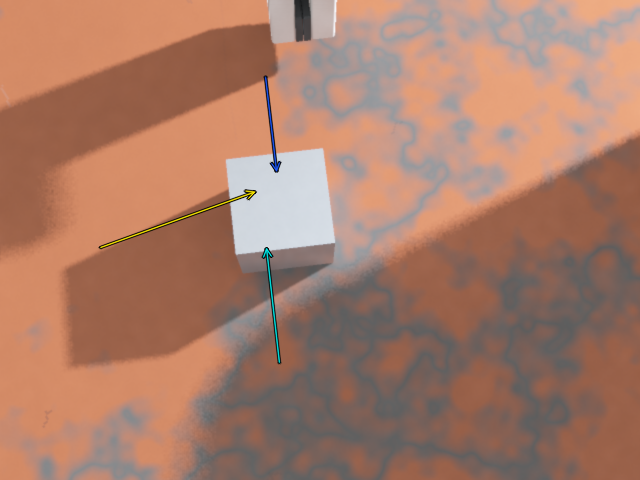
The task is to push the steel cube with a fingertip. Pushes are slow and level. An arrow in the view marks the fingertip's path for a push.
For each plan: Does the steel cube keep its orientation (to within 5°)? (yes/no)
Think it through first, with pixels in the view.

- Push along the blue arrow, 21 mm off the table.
Center of mass: [281, 213]
Path: [265, 77] to [276, 170]
The line of the push goes through the center of mass.
That leaves almost no lever to turn it.
Answer: yes
